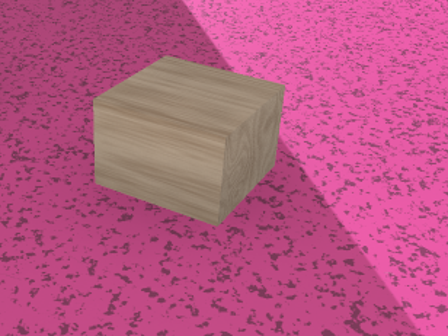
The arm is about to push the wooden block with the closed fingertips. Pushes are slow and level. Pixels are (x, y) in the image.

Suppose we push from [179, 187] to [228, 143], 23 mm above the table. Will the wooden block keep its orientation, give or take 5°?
No.
